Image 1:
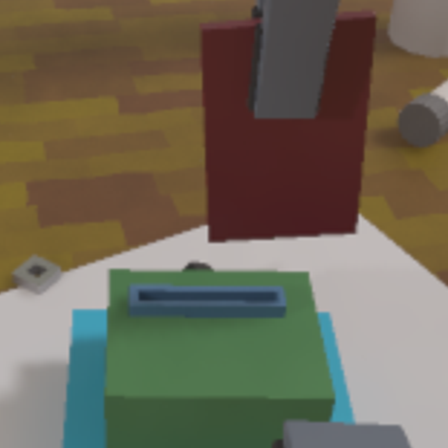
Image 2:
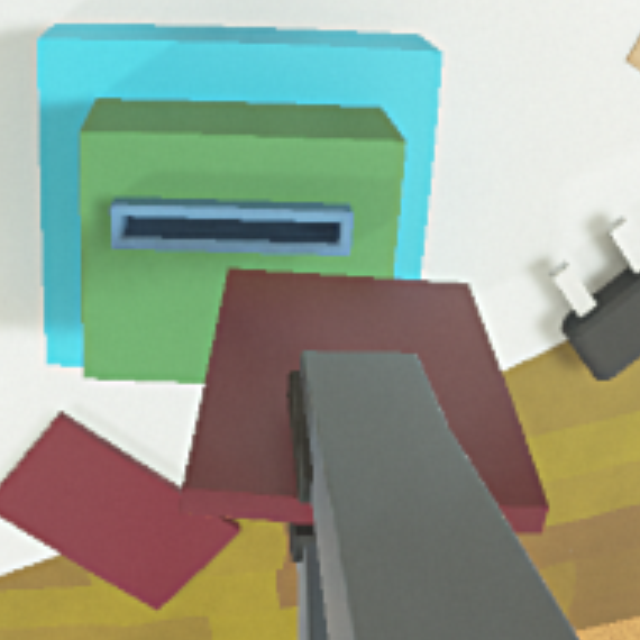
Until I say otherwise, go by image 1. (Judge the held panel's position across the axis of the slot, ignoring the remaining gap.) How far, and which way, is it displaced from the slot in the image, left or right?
21.9 mm right
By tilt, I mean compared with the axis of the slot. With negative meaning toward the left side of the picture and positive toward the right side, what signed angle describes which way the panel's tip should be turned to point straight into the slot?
-5°
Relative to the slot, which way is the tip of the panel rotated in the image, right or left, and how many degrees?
Right, 5 degrees
